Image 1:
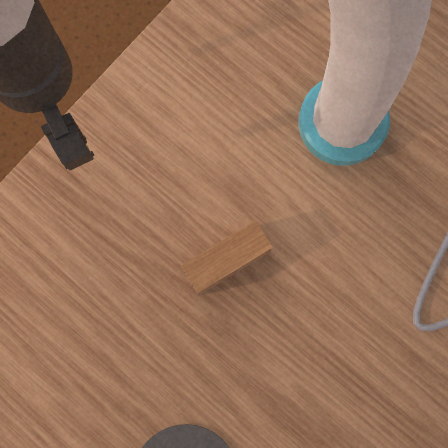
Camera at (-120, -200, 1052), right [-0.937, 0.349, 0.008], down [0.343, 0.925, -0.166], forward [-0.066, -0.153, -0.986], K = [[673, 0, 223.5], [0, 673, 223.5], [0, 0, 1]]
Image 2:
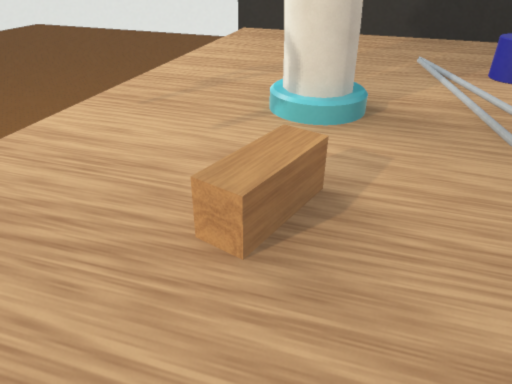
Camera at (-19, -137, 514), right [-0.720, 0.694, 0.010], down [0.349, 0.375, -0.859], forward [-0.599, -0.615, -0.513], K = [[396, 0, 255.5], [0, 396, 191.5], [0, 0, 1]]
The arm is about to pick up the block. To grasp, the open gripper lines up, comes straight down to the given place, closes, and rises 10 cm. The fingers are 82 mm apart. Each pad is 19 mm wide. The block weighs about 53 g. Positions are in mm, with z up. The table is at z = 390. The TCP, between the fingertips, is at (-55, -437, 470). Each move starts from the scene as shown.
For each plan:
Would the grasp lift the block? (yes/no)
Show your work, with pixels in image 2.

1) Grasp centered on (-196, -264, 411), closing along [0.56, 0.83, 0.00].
Open fingertips: (301, 131) and (344, 191)
Their height above the table: 21 mm
Way in: clear.
The fingers overlap it by 15 mm from their tips.
They meet a corner or a slope.
That's too steep for friction to hold.
Answer: no

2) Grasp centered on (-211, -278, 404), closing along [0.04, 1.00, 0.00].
Open fingertips: (273, 134) and (370, 175)
Their height above the table: 14 mm
Way in: clear.
Between the pads: nothing. They close 4 mm to the side of it.
Answer: no

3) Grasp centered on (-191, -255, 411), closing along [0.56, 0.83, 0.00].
Open fingertips: (307, 136) and (355, 202)
Their height above the table: 21 mm
Way in: clear.
The fingers overlap it by 14 mm from their tips.
They meet a corner or a slope.
That's too steep for friction to hold.
Answer: no

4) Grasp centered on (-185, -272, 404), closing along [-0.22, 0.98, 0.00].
Open fingertips: (243, 151) and (364, 187)
Their height above the table: 14 mm
Way in: clear.
The fingers overlap it by 21 mm from their tips.
Width at the pads: 30 mm
Once gripped, the pads press on it head-on.
Weight: about 53 g
Center of mass: (266, 183), 34 mm horizontally from the middle of where it's gripped
The pads can hold that.
Answer: yes

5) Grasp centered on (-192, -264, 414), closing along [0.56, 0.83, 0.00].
Open fingertips: (299, 128) and (343, 189)
Their height above the table: 24 mm
Way in: clear.
The fingers overlap it by 11 mm from their tips.
They only catch its edge, so the first finger pushes it aside.
Answer: no

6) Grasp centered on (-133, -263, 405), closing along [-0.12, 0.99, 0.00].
Open fingertips: (189, 179) and (312, 236)
Their height above the table: 15 mm
Way in: clear.
The fingers overlap it by 21 mm from their tips.
Width at the pads: 31 mm
Once gripped, the pads press on it head-on.
Weight: about 53 g
Center of mass: (266, 183), 20 mm horizontally from the middle of where it's gripped
The pads can hold that.
Answer: yes

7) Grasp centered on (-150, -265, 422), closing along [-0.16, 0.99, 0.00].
Open fingertips: (206, 142) and (337, 187)
Their height above the table: 32 mm
Way in: clear.
The fingers overlap it by 3 mm from their tips.
Width at the pads: 30 mm
Once gripped, the pads press on it head-on.
Weight: about 53 g
Center of mass: (266, 183), 4 mm horizontally from the middle of where it's gripped
The pads can hold that.
Answer: yes

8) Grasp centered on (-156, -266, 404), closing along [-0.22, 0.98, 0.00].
Open fingertips: (213, 169) and (340, 212)
Their height above the table: 14 mm
Way in: clear.
The fingers overlap it by 22 mm from their tips.
Width at the pads: 30 mm
Once gripped, the pads press on it head-on.
Weight: about 53 g
Center of mass: (266, 183), 3 mm horizontally from the middle of where it's gripped
The pads can hold that.
Answer: yes
